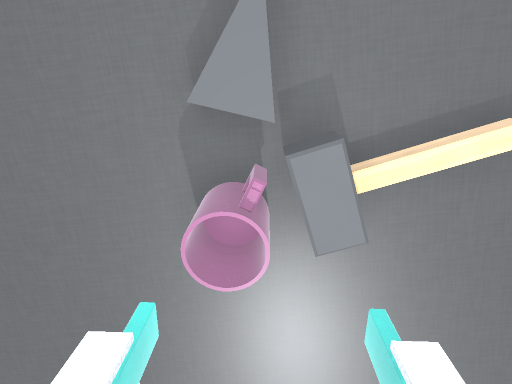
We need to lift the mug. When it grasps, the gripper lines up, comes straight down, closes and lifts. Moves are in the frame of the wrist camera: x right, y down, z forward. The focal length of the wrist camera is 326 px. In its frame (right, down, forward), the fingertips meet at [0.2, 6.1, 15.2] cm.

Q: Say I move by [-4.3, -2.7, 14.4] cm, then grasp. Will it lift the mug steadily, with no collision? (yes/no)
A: no

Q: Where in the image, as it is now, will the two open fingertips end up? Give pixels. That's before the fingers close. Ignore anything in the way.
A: [158, 227] and [264, 229]
